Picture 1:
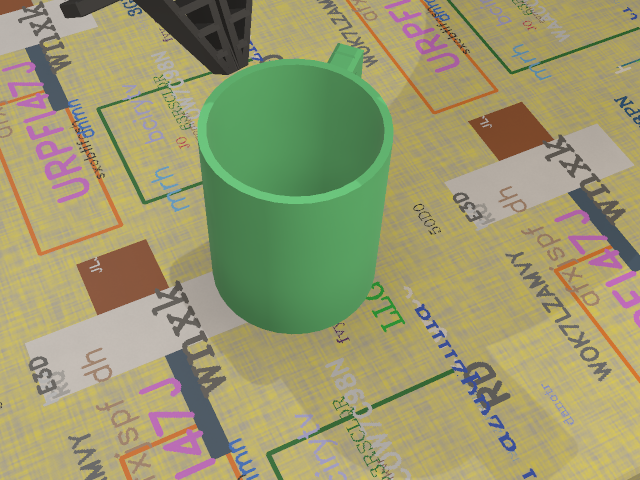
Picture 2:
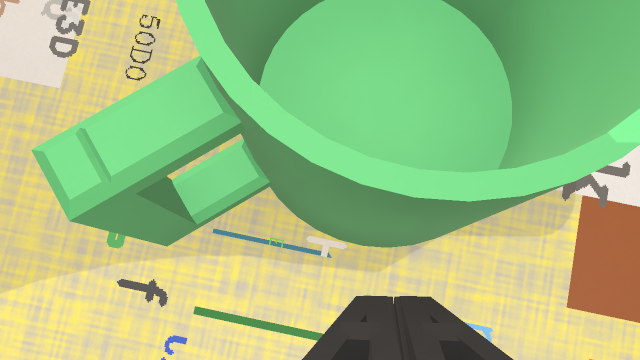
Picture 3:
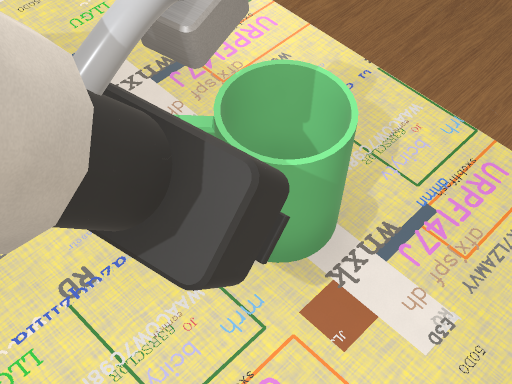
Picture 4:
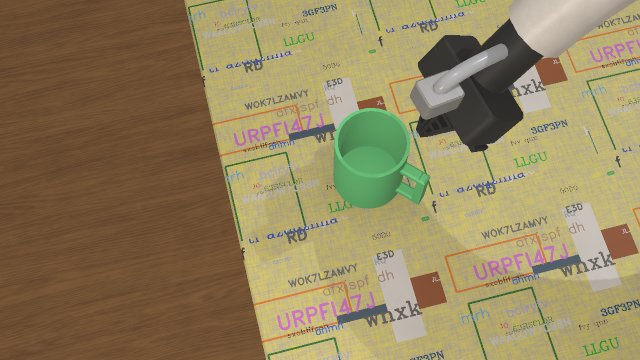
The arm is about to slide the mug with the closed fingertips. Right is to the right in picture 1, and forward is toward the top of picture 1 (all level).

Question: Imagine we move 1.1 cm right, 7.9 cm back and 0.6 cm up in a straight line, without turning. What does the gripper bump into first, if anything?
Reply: The mug
